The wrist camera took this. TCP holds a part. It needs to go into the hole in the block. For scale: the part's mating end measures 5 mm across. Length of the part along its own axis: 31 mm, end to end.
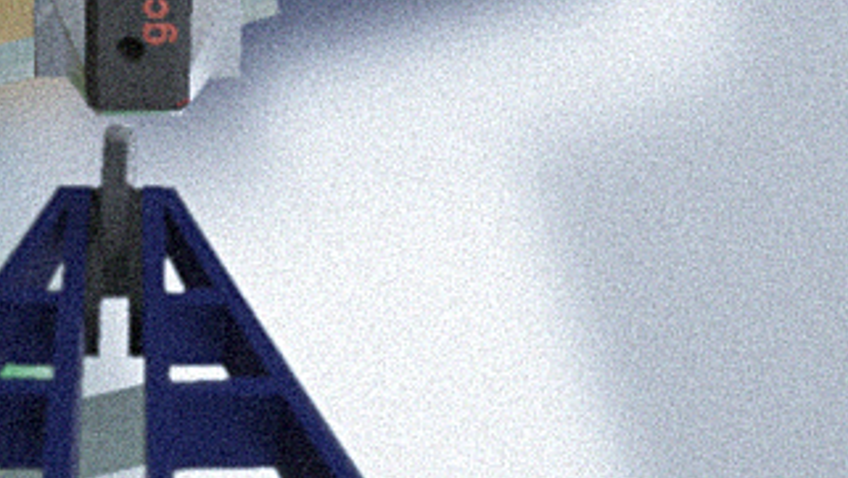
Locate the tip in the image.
[119, 136]
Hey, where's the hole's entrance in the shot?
[129, 49]
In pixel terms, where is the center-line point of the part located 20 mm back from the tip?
[116, 207]
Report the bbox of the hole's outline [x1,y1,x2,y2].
[114, 36, 145, 63]
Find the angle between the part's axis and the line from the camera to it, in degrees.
29
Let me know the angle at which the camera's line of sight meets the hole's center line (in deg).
25
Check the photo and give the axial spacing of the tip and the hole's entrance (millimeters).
29
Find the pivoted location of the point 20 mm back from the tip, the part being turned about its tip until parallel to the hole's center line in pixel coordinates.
[118, 208]
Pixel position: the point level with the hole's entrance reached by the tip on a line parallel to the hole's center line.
[121, 53]
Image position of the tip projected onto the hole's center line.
[129, 132]
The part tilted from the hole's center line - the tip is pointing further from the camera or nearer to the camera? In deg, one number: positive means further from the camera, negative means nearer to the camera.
0
